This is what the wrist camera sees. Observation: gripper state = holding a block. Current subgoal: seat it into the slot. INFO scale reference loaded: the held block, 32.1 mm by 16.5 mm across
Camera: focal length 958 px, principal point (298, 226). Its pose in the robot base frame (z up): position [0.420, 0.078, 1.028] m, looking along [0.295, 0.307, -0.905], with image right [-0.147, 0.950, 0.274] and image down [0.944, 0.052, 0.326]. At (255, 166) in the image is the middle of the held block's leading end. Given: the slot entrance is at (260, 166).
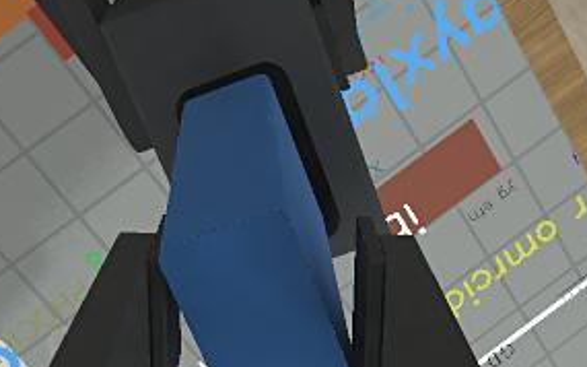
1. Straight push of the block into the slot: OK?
Yes. It's lined up and straight, so guide it straight in.

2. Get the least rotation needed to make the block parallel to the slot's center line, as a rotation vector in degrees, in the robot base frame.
[0, 0, 0]

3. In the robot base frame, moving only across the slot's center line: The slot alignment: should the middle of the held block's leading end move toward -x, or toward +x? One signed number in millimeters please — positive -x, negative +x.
-1.2

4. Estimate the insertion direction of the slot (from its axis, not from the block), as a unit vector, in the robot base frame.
[-0.10, 0.20, -0.98]

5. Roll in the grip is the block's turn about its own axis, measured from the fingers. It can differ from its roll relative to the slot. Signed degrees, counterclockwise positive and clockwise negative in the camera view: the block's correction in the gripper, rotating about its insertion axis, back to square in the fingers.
-21.1°

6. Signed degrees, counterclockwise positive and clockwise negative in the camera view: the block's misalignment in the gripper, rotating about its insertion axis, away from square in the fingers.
21.1°

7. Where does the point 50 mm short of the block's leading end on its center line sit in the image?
(263, 289)

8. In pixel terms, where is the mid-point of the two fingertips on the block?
(266, 285)

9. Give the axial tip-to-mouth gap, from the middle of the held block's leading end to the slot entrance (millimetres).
3.5 mm

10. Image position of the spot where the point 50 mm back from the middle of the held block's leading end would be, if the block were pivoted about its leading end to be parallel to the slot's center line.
(263, 290)

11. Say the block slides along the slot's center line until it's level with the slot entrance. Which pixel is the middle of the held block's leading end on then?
(254, 159)
